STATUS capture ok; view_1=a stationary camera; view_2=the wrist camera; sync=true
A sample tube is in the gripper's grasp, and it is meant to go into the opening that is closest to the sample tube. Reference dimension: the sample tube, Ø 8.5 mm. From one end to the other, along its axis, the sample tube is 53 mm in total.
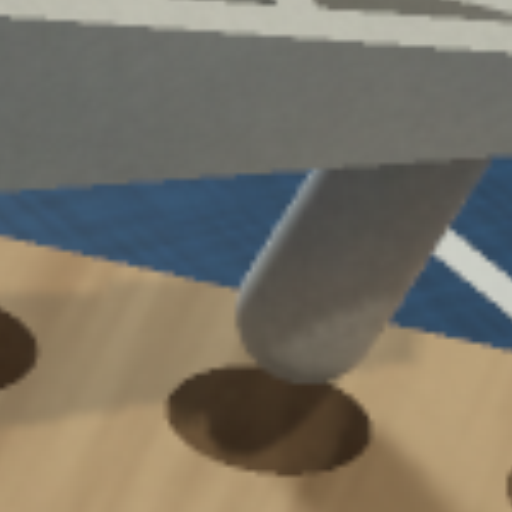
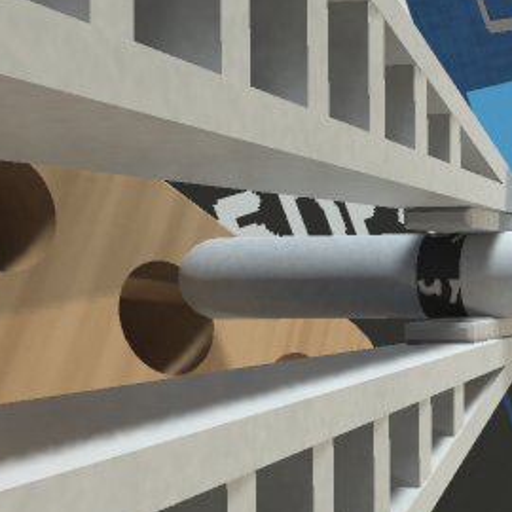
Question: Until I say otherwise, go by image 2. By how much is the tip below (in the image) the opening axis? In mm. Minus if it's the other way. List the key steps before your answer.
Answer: Tip at [184, 279], opening at [168, 317]
Gap along the axis ≈ 1.6 mm
Pushed straight in, it lands at [174, 282]
Its miss has a component of 31.9 px up in the image
Scale that way ≈ 9.66 px/mm
Offset = 31.9 / 9.66 = 3.3 mm
Final answer: -3.3

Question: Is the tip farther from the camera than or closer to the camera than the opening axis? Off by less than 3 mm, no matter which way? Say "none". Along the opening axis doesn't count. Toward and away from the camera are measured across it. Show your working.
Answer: Image 2: tip at [184, 279], opening at [168, 317]
Image 1: tip at [276, 362], opening at [268, 419]
Let g be the gap along the axis, d the offset away from image 2's camera, and s the offset downward in image 2
s ≈ -3.3 mm
In image 2 it looks 2.7 mm out along the axis: 0.7 g + 0.72 d + 0.01 s = 2.7
In image 1 it looks 0.0 mm across the axis (right is positive): 0.82 d + 0.57 s = 0.0
Solving: g = 1.5 mm, d = 2.3 mm
Final answer: none

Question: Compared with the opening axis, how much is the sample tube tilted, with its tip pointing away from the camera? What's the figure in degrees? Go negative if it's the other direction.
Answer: -13

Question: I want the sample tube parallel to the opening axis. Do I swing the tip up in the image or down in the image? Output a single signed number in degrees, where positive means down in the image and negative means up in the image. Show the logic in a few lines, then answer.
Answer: Tip at [184, 279]
30 mm back along its center line: [463, 275]
If it were straight, that would be at [418, 205]
The difference has a component of 80.7 px down in the image
At about 10.28 px/mm, that's 80.7 / 10.28 = 7.9 mm
Its back end leans asin(7.9 / 30) = 15° that way, so its tip points up in the image
Final answer: 15
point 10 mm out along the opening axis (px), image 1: [289, 275]
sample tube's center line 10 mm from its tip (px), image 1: [352, 243]
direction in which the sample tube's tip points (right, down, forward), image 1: [-0.31, 0.70, 0.64]
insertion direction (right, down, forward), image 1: [-0.02, 0.84, 0.54]
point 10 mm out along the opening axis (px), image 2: [241, 295]
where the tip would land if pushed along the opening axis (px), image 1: [273, 384]
